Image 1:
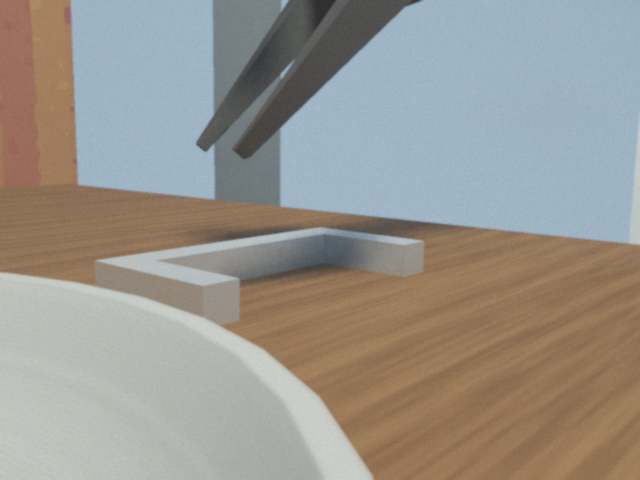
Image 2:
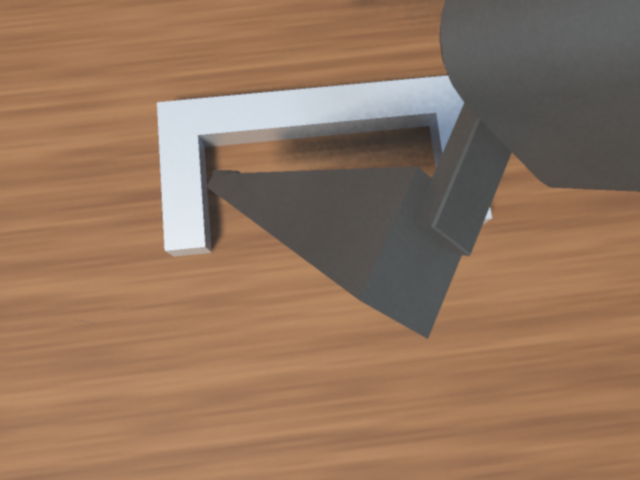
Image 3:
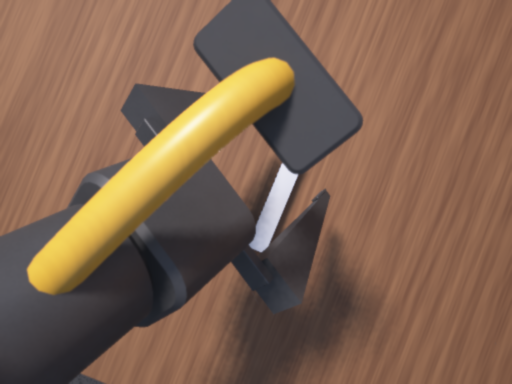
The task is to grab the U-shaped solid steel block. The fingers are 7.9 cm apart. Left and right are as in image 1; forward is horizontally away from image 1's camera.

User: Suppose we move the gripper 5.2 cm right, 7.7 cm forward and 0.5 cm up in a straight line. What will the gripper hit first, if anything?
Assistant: Nothing
